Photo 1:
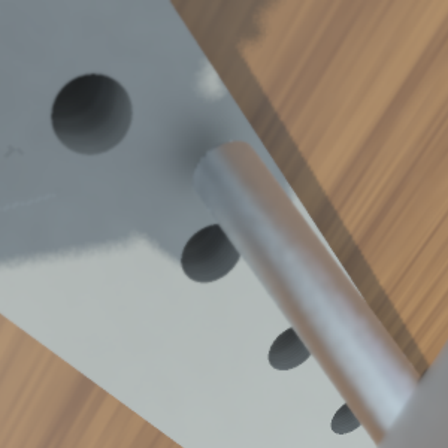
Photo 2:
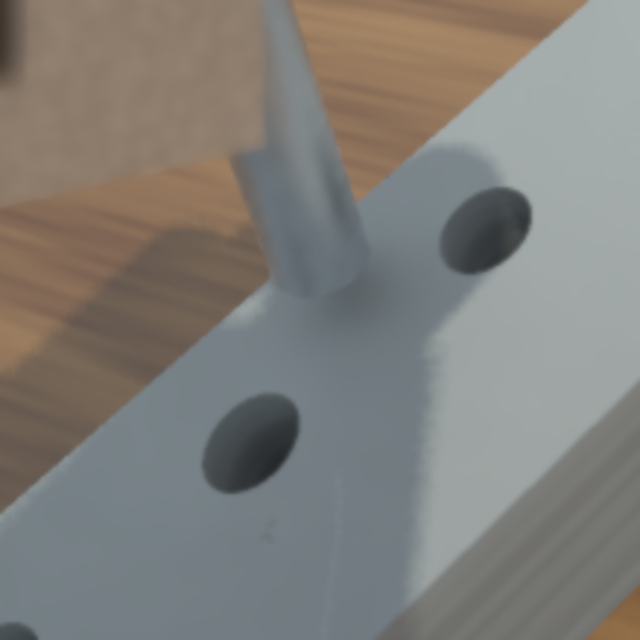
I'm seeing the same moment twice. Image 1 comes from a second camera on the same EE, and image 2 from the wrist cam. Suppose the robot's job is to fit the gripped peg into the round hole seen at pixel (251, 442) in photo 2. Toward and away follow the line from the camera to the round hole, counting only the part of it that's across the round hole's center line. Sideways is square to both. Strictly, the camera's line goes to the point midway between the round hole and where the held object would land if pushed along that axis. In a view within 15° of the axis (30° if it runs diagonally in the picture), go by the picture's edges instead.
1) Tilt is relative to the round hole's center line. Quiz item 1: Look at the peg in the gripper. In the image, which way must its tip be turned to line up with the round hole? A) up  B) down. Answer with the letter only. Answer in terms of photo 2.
A
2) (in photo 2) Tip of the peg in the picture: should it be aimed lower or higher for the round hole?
higher
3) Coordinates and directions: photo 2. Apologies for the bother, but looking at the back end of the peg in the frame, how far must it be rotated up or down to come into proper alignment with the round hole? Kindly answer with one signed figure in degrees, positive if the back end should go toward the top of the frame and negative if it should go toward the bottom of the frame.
-15°
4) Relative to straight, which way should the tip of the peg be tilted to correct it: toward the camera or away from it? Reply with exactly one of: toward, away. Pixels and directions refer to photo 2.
toward
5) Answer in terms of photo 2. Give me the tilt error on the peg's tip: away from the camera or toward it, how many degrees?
Away from the camera, 6°
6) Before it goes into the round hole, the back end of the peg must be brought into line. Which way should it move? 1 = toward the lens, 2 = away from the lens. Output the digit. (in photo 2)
2
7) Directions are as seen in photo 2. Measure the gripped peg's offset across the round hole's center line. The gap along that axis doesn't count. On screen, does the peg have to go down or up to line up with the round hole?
Down
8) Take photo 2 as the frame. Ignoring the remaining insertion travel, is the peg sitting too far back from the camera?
Yes.
